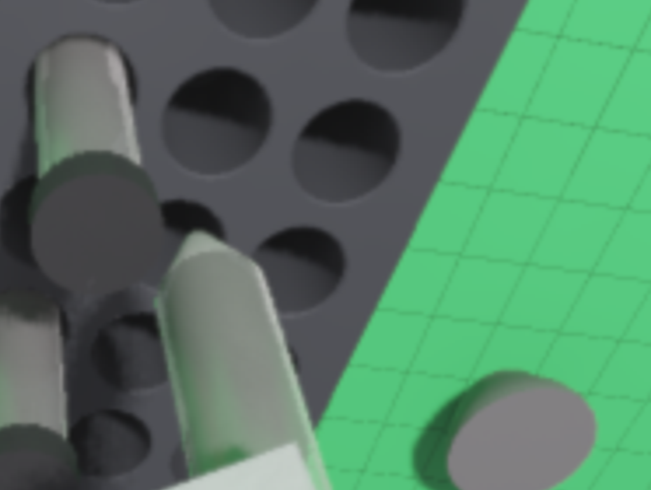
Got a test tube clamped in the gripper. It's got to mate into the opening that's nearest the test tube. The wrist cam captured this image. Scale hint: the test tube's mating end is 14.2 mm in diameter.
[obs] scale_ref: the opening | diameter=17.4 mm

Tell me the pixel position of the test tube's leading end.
(197,243)

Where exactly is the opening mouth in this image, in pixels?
(216,124)

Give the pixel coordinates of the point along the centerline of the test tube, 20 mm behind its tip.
(219,332)

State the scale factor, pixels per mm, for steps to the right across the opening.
6.5

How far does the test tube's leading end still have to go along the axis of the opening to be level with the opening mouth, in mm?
37.2 mm

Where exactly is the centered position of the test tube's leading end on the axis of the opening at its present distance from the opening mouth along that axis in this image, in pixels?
(252,244)

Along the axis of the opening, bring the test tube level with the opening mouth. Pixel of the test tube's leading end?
(169,123)

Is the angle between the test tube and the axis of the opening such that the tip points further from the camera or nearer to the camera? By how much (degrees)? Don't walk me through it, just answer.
3° nearer

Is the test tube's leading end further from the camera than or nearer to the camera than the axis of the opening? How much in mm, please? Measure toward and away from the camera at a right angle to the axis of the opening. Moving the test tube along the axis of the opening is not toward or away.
2.7 mm nearer

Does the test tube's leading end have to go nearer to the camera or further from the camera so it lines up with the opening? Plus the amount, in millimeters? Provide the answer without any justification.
2.7 mm further

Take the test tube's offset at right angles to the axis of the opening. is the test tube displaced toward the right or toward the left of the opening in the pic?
toward the left

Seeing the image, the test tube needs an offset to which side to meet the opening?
The right
